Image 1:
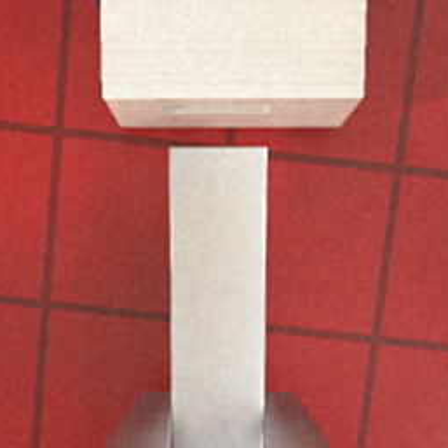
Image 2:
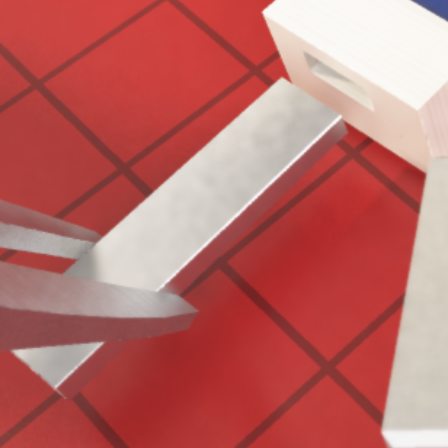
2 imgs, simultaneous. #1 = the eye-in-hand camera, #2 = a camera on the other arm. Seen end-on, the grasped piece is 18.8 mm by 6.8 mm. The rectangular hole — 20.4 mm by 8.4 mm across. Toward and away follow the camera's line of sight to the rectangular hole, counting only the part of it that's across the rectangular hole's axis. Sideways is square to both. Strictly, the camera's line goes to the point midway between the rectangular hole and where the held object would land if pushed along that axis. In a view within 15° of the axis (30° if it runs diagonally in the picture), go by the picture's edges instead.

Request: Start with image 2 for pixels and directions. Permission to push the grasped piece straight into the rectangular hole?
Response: Yes. It's lined up and straight, so slide it straight in.
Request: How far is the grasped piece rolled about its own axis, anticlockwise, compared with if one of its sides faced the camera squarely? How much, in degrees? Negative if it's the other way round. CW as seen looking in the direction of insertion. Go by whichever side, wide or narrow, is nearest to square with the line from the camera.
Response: 35
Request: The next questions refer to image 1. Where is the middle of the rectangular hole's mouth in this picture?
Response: [217, 109]
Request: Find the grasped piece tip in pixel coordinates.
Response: [217, 150]
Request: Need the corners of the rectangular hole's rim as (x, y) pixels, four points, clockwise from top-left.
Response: [163, 104], [272, 104], [269, 113], [166, 113]
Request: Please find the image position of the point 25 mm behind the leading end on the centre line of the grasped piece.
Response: [217, 280]
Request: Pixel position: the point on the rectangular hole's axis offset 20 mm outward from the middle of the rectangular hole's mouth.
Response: [217, 215]
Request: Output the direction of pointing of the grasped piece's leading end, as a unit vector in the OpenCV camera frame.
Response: [0.00, -0.99, -0.16]
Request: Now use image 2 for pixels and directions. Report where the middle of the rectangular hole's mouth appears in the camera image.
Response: [338, 80]
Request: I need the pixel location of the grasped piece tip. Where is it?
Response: [314, 104]
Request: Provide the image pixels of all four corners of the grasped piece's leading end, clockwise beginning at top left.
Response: [280, 76], [341, 115], [348, 133], [288, 94]
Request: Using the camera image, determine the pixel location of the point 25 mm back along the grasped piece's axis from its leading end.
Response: [228, 184]
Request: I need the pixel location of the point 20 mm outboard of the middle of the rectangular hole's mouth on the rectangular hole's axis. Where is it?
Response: [272, 142]
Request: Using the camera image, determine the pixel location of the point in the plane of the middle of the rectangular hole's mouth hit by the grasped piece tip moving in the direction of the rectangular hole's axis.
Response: [338, 82]
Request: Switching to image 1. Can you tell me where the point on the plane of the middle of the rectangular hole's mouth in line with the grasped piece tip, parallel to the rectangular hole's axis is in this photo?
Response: [217, 109]
